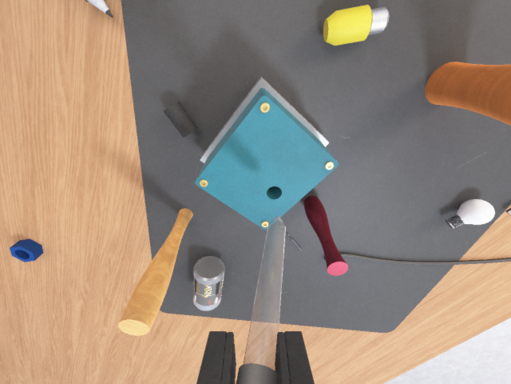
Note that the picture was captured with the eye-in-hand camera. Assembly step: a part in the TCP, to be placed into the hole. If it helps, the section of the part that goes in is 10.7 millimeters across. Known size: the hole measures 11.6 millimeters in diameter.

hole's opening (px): x=274, y=193
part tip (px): x=277, y=217
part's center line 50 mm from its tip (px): x=269, y=285
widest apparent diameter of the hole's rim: 15 px
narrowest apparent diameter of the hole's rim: 13 px
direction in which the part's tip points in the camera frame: [0.16, -0.50, 0.85]
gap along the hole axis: 30.8 mm
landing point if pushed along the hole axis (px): x=274, y=192

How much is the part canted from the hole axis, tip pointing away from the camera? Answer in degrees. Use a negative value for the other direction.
2

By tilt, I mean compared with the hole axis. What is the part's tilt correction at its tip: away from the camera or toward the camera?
The tip needs 2° toward the camera.

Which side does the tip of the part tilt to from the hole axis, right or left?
right

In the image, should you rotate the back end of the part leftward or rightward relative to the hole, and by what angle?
Rightward, 9°

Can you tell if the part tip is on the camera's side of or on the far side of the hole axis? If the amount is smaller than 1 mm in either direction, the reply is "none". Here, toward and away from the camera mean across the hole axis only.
none

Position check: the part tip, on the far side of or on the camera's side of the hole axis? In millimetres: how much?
camera's side, 0.2 mm
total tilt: 9 degrees
